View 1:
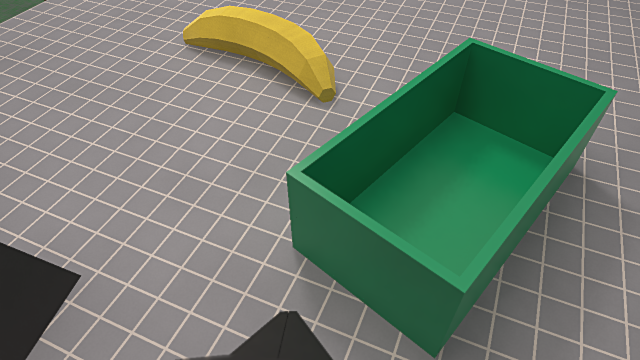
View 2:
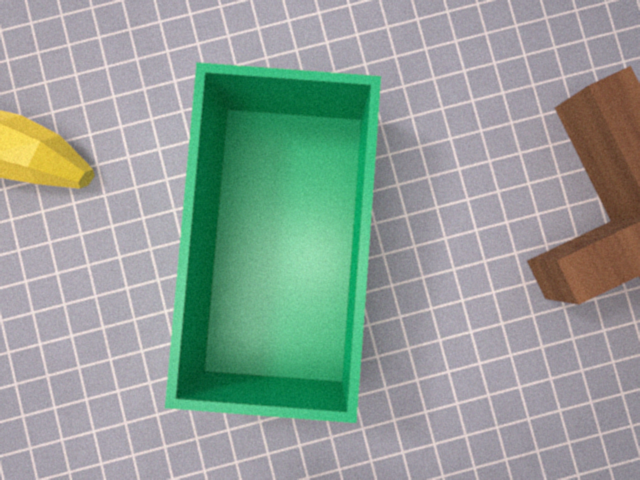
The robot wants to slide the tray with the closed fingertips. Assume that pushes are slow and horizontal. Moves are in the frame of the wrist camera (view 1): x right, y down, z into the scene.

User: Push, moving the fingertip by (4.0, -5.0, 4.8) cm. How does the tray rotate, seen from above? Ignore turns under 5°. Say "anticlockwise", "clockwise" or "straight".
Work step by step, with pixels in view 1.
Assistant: The push goes from (289, 324) to (389, 170).
In view 1, it goes mostly up.
The center of mass is at (452, 177). Projected to the push's height, it's at (461, 147).
The push's line passes left of the center of mass.
Pushing up, left of the center of mass, turns it clockwise.
Answer: clockwise

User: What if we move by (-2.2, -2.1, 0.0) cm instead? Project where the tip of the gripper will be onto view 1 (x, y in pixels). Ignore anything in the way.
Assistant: (219, 258)

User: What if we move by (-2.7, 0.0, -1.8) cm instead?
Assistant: (188, 346)

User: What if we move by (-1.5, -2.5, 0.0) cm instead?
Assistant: (241, 245)

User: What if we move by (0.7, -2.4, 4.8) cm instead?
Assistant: (313, 231)

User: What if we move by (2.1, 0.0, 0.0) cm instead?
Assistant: (355, 324)

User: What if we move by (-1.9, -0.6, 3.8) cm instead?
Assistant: (249, 277)

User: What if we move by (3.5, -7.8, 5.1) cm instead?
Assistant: (378, 105)

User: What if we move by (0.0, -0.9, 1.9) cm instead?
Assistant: (293, 281)
